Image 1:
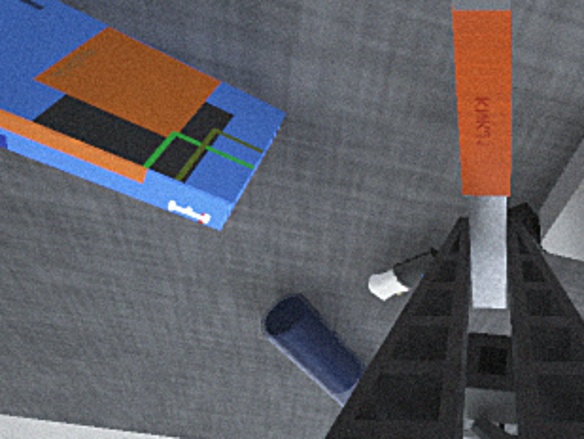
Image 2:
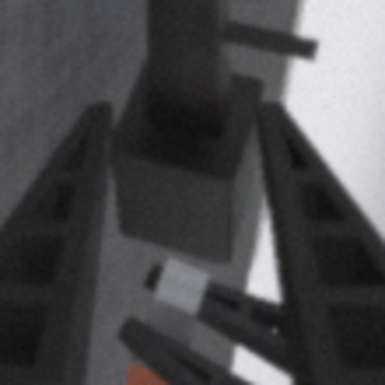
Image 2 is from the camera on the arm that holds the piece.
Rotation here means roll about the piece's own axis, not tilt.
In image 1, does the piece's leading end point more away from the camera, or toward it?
toward
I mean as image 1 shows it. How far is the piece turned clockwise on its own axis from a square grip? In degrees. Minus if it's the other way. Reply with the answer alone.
-17.8
